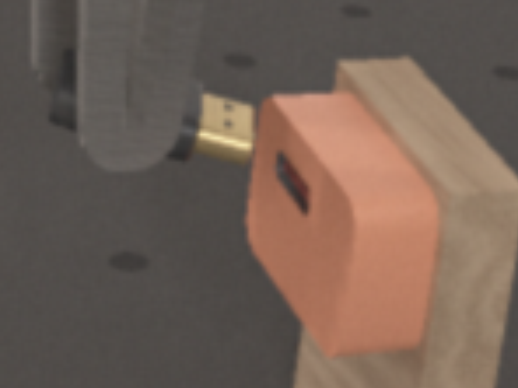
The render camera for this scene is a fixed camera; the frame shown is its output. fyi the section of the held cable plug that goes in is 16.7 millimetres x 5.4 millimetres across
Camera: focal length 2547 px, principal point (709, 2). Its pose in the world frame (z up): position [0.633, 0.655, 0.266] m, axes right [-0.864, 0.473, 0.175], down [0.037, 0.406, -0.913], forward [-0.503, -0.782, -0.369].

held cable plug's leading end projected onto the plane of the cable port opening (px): (289, 133)
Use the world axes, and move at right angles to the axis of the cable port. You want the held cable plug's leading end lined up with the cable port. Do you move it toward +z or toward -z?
-z
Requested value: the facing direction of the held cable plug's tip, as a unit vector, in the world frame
[-0.93, 0.32, -0.20]
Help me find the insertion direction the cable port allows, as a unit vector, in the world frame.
[-1.00, 0.00, 0.00]
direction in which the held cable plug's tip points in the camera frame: [0.92, 0.28, 0.29]
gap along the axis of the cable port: 7.5 mm
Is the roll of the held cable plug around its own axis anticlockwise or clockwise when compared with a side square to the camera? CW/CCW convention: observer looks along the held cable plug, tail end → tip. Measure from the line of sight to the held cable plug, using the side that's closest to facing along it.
clockwise
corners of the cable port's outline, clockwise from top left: (277, 145), (311, 190), (307, 220), (274, 174)
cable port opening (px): (292, 182)
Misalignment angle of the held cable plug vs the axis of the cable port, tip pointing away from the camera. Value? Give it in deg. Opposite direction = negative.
-12
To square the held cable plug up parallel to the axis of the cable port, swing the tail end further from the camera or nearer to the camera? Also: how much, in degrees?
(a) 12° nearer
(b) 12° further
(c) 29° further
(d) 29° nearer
a
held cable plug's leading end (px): (249, 136)
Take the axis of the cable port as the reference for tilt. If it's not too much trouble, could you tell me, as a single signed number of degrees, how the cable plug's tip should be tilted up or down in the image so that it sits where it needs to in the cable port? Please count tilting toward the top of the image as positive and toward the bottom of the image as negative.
+19°
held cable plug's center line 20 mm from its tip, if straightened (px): (136, 143)
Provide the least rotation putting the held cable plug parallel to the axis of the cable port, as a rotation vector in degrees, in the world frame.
[0, 12, 19]
